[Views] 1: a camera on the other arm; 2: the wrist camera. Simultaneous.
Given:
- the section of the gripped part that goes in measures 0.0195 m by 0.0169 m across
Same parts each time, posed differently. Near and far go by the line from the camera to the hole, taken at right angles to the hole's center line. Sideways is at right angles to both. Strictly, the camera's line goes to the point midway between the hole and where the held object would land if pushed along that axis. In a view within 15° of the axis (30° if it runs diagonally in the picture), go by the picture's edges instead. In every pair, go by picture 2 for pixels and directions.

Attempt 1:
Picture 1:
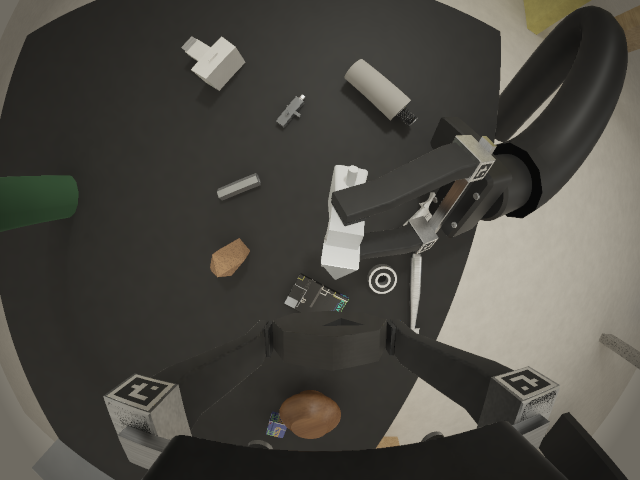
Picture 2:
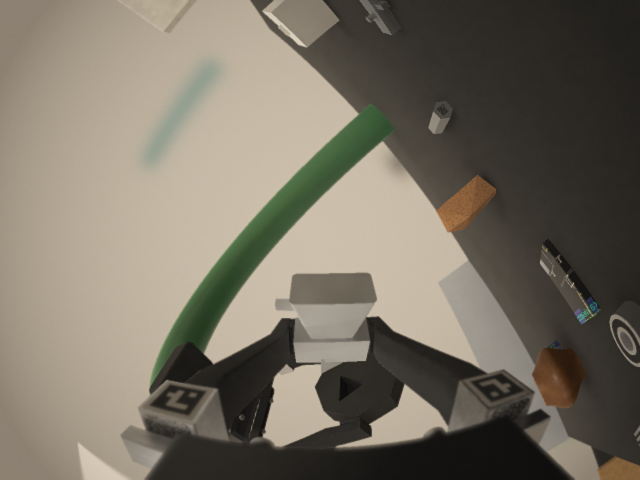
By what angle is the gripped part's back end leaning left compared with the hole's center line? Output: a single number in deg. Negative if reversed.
-20

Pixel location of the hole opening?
(348, 386)

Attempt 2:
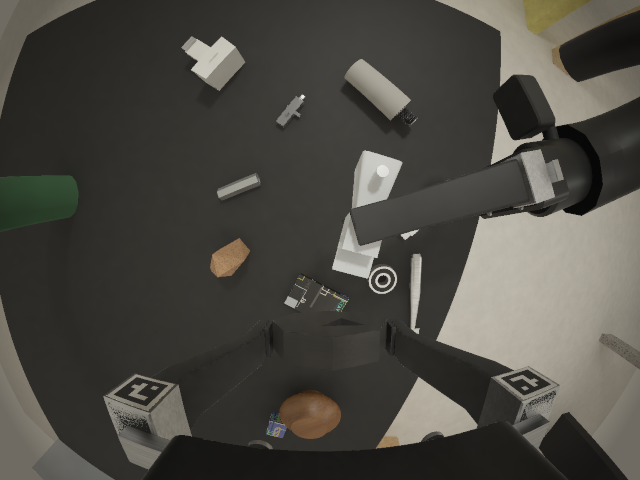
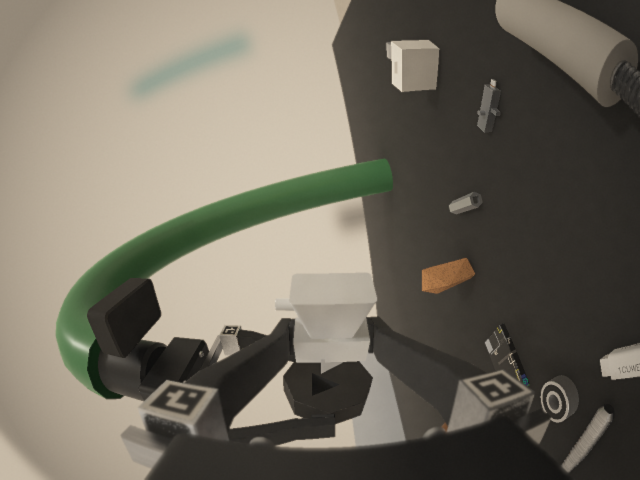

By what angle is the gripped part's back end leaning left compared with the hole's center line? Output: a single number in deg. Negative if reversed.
2

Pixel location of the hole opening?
(321, 384)
